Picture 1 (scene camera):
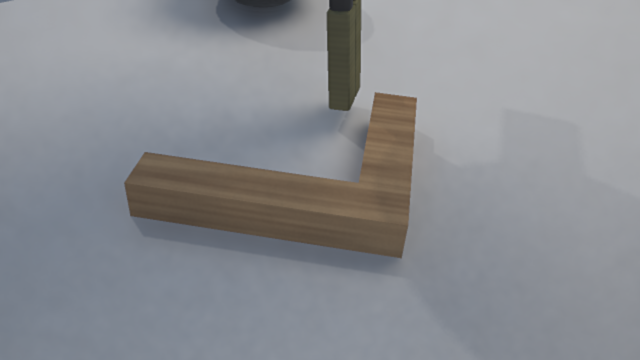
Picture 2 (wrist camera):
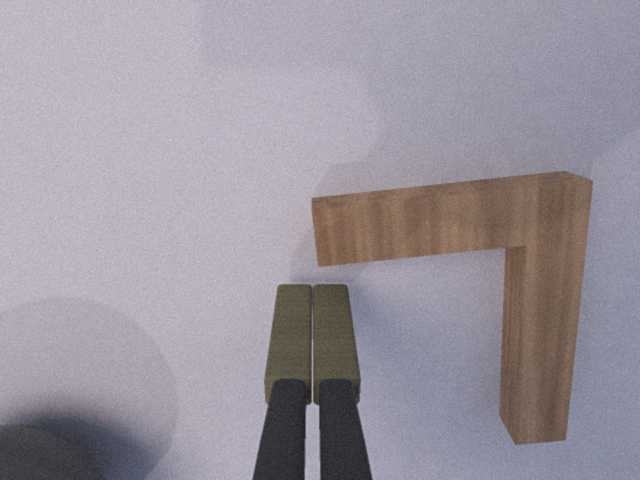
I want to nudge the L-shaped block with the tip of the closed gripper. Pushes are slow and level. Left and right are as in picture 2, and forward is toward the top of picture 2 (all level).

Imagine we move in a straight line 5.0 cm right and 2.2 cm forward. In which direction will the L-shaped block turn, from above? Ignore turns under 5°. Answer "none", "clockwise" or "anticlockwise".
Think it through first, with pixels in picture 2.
The push goes from (312, 295) to (496, 221).
In picture 2, it goes mostly right.
The center of mass is at (491, 280).
The push's line passes above the center of mass.
Pushing right, above the center of mass, turns it clockwise.
Answer: clockwise
